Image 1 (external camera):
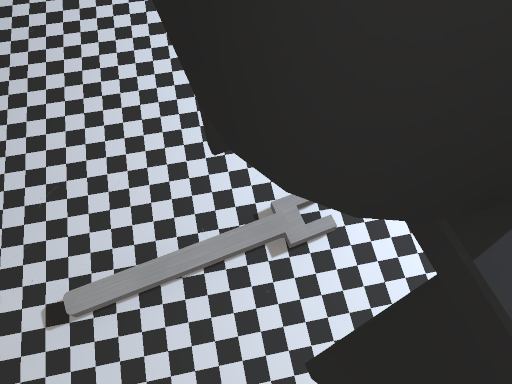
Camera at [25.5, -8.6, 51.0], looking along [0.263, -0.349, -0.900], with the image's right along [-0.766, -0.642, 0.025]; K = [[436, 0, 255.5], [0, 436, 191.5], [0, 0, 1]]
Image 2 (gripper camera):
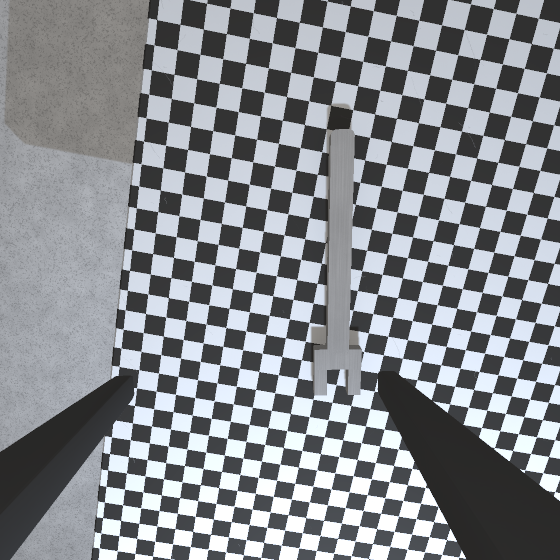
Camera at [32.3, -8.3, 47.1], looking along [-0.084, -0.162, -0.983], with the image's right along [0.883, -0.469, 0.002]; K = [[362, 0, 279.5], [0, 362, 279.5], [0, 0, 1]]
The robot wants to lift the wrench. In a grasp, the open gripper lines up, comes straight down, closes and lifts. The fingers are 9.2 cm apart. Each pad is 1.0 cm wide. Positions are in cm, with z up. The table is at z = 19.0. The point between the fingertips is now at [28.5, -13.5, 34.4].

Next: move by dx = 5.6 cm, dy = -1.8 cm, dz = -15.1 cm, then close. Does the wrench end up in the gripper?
Yes.

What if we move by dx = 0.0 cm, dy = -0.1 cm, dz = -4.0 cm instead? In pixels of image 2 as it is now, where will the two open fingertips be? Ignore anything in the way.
[166, 347] and [356, 344]

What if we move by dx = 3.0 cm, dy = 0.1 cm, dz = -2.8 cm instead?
[214, 323] and [420, 319]

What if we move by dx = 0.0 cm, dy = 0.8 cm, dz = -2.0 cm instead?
[141, 348] and [357, 344]

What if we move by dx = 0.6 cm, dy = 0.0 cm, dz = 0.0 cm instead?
[147, 378] and [392, 373]

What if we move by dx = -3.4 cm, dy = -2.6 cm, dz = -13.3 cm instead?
[182, 350] and [304, 348]

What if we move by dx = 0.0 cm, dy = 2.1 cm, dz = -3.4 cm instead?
[137, 312] and [338, 309]

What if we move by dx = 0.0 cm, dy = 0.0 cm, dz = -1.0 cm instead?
[143, 373] and [371, 369]

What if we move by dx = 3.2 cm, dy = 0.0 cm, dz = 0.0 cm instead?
[207, 347] and [457, 342]
